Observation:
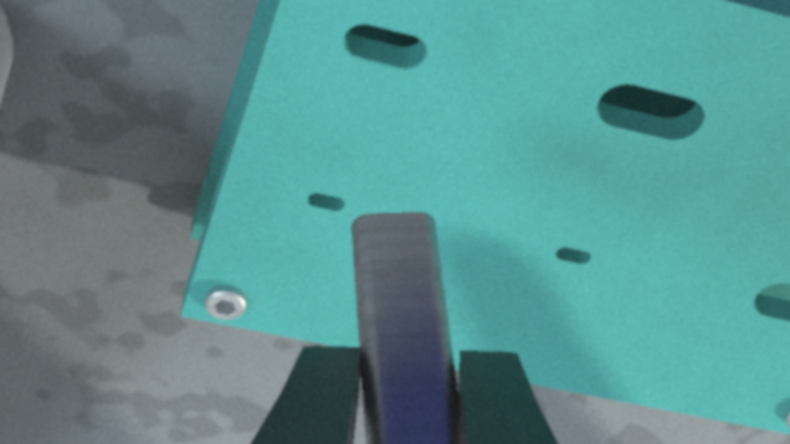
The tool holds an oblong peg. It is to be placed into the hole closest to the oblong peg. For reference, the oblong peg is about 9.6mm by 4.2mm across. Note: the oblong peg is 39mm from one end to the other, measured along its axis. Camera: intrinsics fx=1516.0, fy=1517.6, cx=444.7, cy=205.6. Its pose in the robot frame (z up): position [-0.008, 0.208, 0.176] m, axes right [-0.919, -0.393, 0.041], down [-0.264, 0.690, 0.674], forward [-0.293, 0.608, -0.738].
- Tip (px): (393,226)
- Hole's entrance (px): (384,47)
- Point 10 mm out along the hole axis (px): (385,96)
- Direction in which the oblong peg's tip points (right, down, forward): [-0.09, -0.66, 0.74]
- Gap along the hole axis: 31 mm
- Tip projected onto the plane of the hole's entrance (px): (389,58)
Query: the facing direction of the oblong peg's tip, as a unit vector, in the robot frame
[0.04, 0.03, -1.00]
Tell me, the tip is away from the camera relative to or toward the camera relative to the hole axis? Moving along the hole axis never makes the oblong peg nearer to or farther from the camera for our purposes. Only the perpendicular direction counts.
Away
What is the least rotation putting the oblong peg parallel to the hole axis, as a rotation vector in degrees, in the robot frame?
[-2, 2, 0]
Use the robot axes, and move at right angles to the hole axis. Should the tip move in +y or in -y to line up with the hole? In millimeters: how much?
-y, 1 mm
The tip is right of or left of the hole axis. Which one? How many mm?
Right, 1 mm
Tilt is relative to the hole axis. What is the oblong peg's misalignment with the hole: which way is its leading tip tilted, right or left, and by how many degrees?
Left, 3 degrees
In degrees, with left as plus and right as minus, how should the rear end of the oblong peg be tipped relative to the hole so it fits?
+3°
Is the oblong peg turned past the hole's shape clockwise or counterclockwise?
counterclockwise
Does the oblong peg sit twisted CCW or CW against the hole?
It sits twisted 16° CCW.
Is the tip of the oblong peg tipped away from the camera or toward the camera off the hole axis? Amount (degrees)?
Away, 1°
